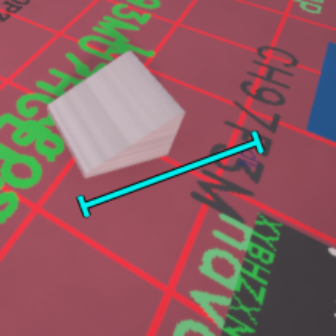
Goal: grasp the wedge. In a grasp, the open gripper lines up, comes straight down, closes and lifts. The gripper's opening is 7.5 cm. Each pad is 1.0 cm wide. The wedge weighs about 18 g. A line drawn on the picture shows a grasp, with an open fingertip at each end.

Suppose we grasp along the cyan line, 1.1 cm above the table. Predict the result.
The fingers miss it, and close on air.
